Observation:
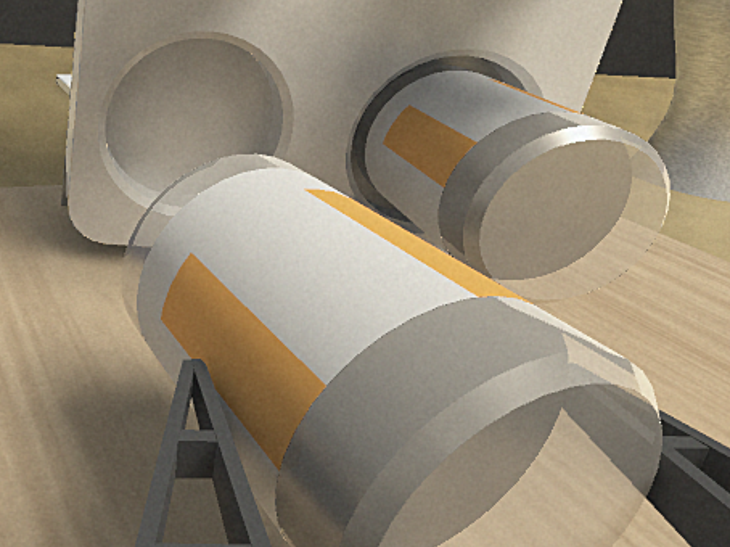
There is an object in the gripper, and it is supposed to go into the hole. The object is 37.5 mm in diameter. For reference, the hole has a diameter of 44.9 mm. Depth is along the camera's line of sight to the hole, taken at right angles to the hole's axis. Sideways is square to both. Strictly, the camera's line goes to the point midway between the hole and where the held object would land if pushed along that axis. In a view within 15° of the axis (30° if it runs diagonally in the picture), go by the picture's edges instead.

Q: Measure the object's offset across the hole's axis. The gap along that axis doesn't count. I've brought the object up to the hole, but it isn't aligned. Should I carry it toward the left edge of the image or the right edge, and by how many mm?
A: The right edge, 7 mm
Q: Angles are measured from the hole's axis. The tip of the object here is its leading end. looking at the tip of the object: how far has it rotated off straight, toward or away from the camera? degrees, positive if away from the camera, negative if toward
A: -10°
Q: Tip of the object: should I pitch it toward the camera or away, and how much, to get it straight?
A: Away, 10°
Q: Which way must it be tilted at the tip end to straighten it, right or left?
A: right
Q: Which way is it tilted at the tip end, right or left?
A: left
